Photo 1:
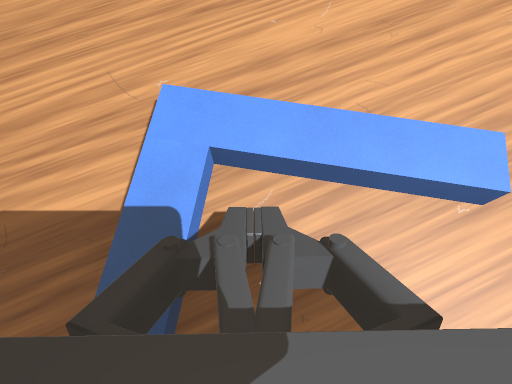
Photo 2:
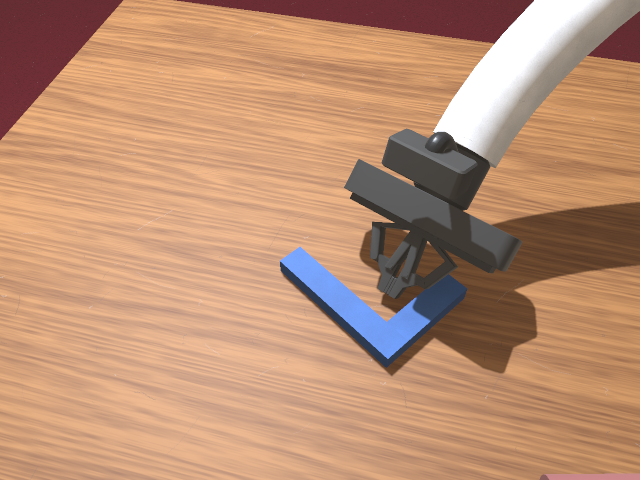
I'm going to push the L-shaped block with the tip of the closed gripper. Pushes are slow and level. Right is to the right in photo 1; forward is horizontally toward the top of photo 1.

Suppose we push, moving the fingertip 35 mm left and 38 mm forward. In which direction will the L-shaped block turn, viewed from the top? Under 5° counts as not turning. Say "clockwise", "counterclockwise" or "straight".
clockwise

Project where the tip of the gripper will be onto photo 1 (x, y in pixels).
[162, 122]

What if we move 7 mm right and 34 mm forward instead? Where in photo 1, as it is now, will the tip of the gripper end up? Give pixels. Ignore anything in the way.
[273, 133]

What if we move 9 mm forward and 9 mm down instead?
[253, 202]
